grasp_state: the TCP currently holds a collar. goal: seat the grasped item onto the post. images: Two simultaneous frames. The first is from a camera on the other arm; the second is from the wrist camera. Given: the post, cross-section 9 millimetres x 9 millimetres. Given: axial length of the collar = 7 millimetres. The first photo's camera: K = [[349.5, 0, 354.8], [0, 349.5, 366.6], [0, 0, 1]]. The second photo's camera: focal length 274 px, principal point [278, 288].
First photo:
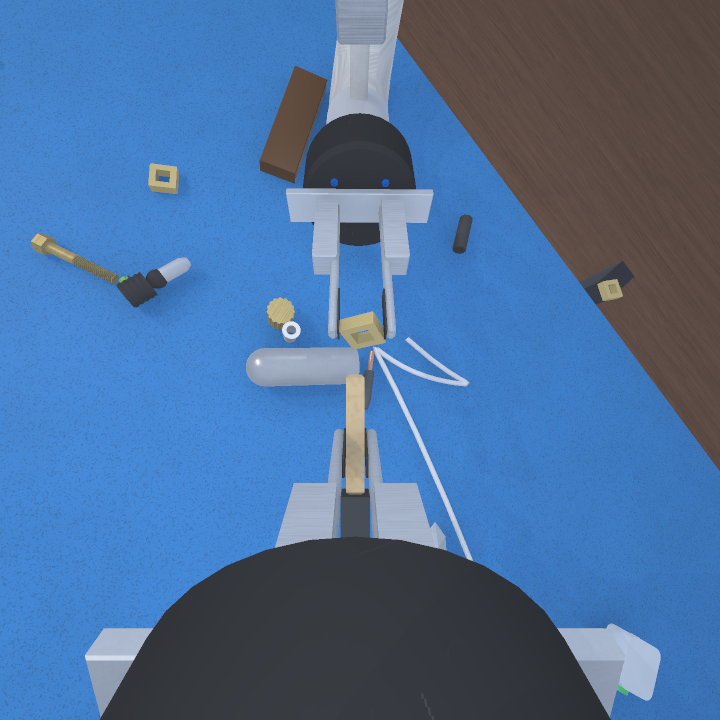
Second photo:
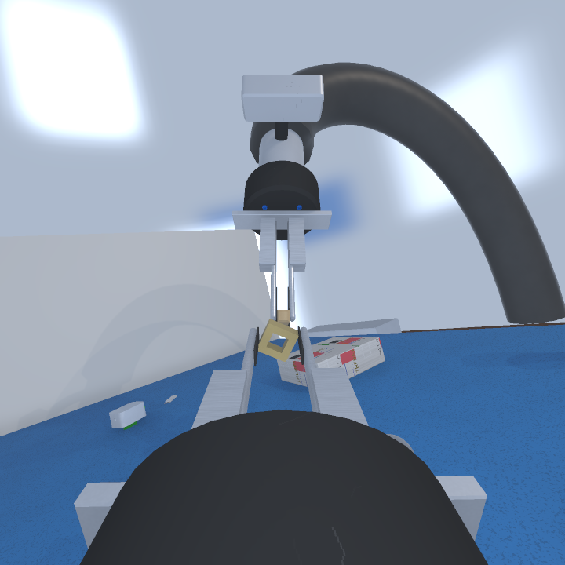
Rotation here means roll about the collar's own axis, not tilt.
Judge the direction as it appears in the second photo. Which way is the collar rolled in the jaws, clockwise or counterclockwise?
Clockwise
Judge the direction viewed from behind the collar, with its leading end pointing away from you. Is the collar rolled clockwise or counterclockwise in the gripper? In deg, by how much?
Clockwise, 25°
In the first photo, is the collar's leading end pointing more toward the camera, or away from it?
Toward
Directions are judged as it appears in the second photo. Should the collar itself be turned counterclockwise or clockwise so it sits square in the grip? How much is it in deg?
Counterclockwise, 25°
